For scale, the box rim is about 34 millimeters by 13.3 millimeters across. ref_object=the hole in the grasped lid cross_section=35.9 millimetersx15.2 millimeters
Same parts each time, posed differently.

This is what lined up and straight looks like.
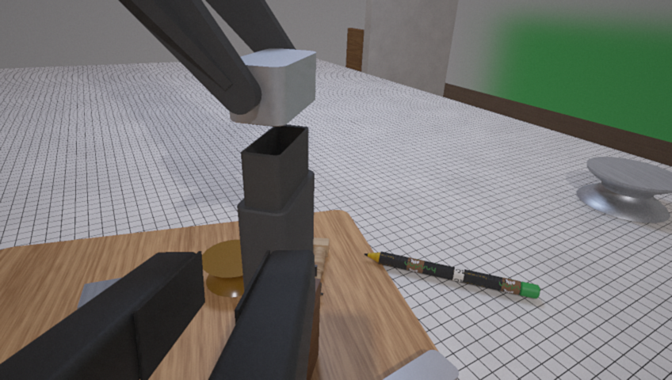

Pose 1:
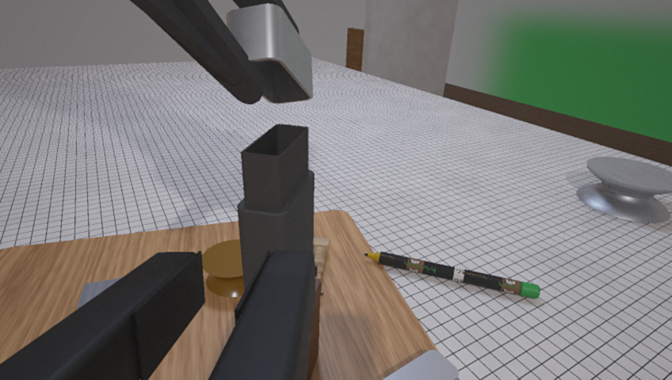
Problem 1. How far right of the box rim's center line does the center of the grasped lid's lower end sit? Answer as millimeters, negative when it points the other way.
-0.4
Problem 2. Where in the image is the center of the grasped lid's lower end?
(275, 84)
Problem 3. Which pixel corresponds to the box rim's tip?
(277, 138)
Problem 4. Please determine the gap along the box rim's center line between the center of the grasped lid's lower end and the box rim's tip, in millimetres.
17.1 mm

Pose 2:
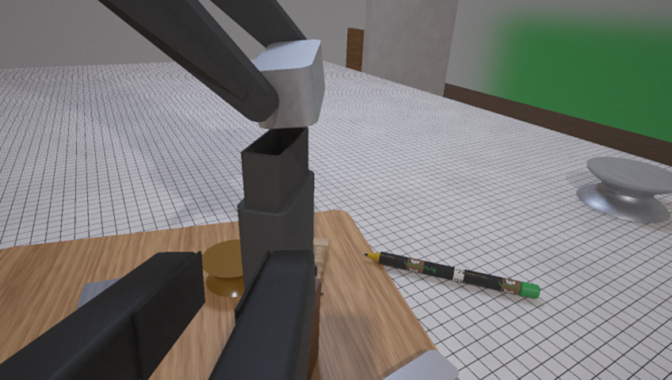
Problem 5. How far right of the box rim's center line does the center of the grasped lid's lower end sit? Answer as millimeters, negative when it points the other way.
+6.0
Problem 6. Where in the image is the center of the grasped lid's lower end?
(295, 105)
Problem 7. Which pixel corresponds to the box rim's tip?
(277, 138)
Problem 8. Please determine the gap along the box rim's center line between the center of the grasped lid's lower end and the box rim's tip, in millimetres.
12.1 mm

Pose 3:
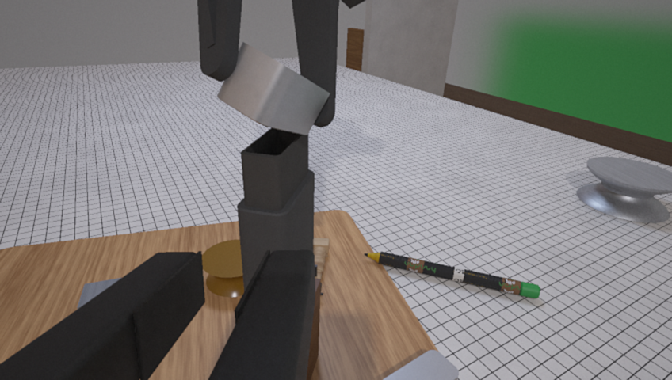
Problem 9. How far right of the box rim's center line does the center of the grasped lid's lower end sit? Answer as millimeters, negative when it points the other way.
-3.2
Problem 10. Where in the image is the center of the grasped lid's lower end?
(267, 118)
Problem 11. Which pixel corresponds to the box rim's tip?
(277, 138)
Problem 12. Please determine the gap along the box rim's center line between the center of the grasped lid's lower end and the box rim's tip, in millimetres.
9.2 mm

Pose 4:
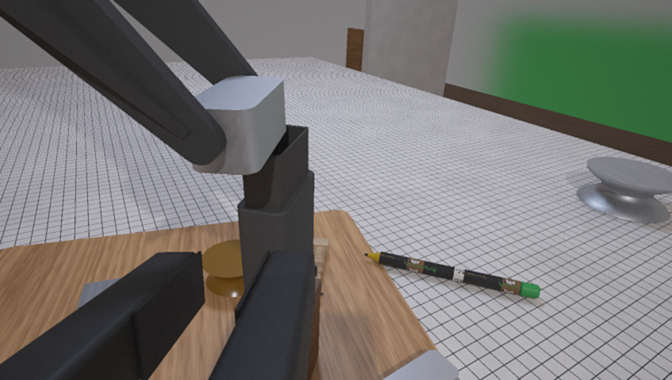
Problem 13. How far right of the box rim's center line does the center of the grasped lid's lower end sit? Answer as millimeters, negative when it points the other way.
-10.3
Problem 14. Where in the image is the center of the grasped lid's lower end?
(245, 146)
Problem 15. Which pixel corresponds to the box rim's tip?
(277, 138)
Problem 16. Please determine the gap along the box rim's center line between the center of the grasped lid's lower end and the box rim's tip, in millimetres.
4.0 mm

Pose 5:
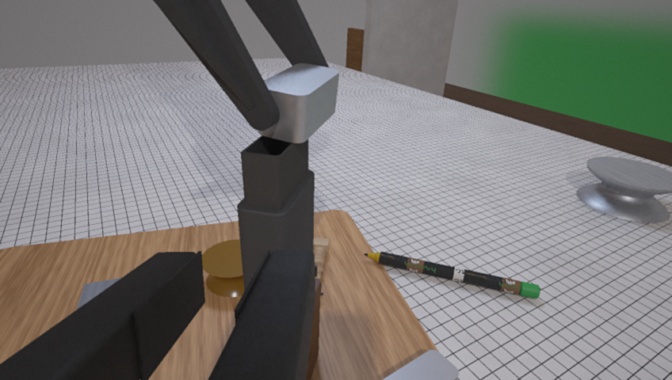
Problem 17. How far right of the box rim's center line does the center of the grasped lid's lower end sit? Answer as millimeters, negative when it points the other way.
+7.8
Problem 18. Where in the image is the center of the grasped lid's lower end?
(299, 121)
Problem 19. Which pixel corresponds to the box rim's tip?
(277, 138)
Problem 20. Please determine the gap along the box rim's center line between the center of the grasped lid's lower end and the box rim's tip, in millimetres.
2.0 mm

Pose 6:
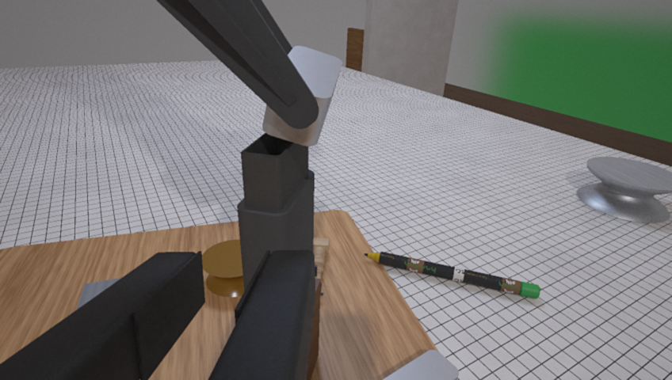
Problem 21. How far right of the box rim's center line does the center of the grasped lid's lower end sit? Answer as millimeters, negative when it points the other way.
+7.5
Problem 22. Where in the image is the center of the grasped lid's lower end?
(299, 114)
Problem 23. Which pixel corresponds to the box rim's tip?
(277, 138)
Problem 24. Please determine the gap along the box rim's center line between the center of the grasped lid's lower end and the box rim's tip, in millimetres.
7.7 mm

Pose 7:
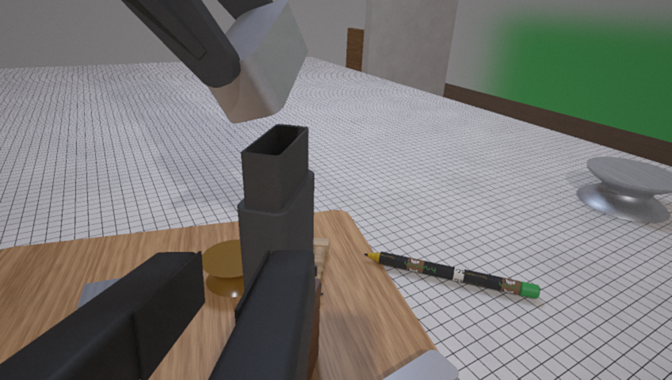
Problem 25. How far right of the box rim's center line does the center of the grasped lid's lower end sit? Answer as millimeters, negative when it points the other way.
-1.3
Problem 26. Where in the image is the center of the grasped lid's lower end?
(272, 83)
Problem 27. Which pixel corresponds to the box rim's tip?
(277, 138)
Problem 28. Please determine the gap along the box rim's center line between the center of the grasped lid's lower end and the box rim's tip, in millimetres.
19.9 mm
